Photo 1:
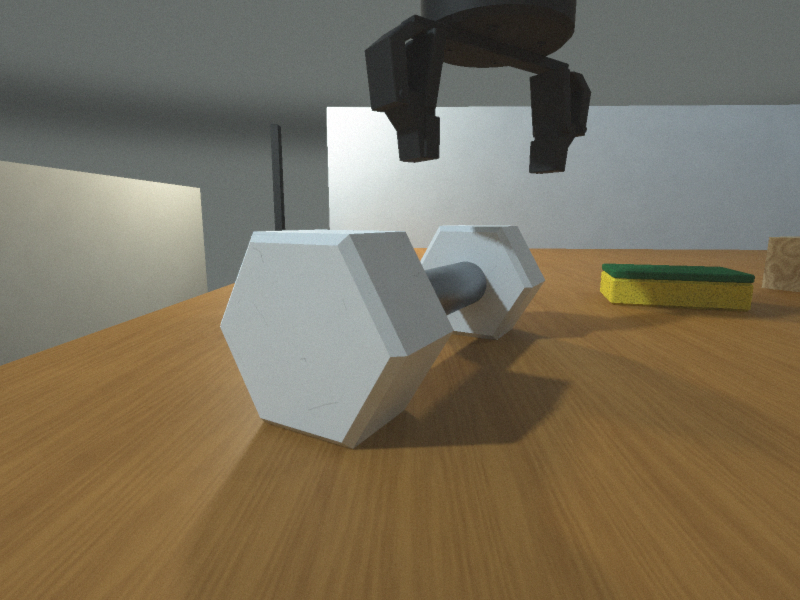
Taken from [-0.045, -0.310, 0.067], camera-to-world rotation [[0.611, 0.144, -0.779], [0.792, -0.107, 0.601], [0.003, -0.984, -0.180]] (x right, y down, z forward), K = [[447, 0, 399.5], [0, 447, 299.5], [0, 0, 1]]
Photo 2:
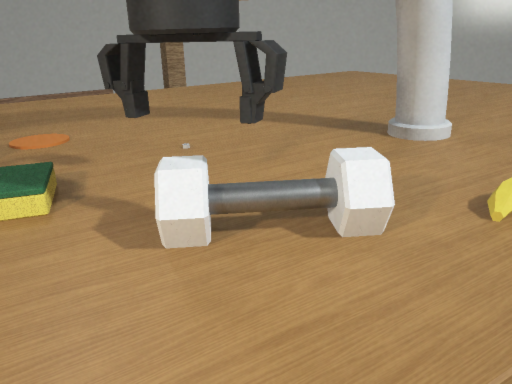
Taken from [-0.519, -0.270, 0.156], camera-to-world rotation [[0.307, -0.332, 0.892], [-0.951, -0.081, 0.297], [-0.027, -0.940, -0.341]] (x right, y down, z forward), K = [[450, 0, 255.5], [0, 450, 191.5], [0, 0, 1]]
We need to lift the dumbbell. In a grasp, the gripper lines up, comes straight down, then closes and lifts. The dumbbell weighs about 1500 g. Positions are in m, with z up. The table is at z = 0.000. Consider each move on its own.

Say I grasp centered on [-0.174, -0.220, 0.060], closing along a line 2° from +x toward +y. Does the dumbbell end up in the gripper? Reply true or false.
false

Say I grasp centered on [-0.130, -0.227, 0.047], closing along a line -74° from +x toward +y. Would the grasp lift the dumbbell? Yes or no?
No
